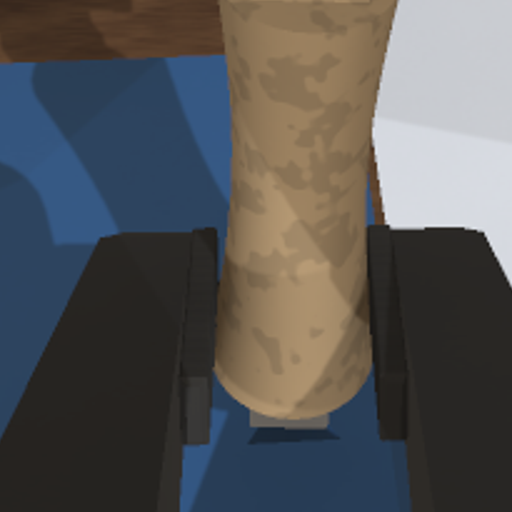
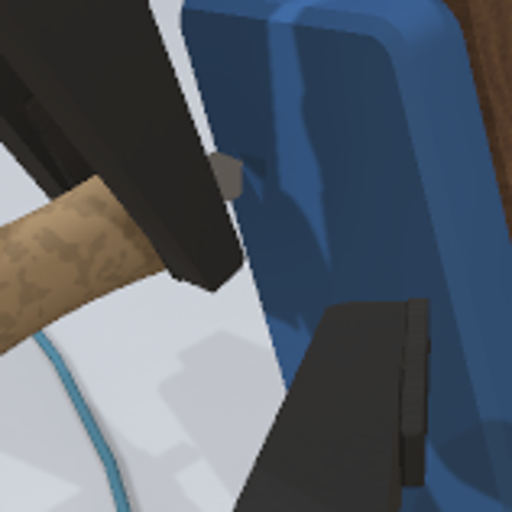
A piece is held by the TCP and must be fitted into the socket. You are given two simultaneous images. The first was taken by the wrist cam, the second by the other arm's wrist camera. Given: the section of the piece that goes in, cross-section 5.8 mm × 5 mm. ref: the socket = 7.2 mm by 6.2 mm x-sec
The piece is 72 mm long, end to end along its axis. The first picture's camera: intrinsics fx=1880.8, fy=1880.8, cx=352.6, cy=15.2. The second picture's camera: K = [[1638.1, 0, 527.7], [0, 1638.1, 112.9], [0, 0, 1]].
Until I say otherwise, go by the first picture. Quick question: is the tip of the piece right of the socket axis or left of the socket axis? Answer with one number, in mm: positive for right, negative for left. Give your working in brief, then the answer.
Tip at [288, 412], socket at [292, 421]
Gap along the axis ≈ 2.6 mm
Pushed straight in, it lands at [288, 436]
Its miss has a component of 4.2 px left
Scale that way ≈ 13.08 px/mm
Offset = 4.2 / 13.08 = 0.3 mm
Final answer: -0.3
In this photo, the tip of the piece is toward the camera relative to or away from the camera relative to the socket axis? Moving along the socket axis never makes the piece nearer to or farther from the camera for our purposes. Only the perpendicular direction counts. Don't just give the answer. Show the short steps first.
The first picture: tip at [288, 412], socket at [292, 421]
The second picture: tip at [233, 169], socket at [253, 171]
Let g be the gap along the axis, d the offset away from the first picture's camera, and s the offset to the right in the first picture
s ≈ -0.3 mm
In the first picture it looks 0.7 mm out along the axis: 0.68 g + 0.74 d = 0.7
In the second picture it looks -1.2 mm across the axis (down is positive): 0.9 d - 0.43 s = -1.2
Solving: g = 2.6 mm, d = -1.5 mm
Final answer: Toward
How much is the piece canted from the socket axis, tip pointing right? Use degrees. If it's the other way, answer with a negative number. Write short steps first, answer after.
Tip at [288, 412]
30 mm back along its center line: [303, 86]
If it were straight, that would be at [287, 97]
The difference has a component of 16.2 px right
At about 15.06 px/mm, that's 16.2 / 15.06 = 1.1 mm
Its rear end leans asin(1.1 / 30) = 2° that way, so its tip points left
Final answer: -2
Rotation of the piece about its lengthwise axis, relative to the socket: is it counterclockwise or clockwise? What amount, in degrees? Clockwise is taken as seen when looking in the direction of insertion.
Clockwise, 3 deg
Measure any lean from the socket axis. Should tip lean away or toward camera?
away
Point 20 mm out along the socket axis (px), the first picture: [292, 225]
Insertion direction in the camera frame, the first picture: [-0.02, 0.82, 0.58]
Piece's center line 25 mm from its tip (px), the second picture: [34, 271]
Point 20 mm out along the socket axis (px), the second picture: [101, 245]
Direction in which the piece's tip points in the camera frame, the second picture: [0.73, -0.41, 0.55]
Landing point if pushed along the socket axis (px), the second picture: [252, 159]
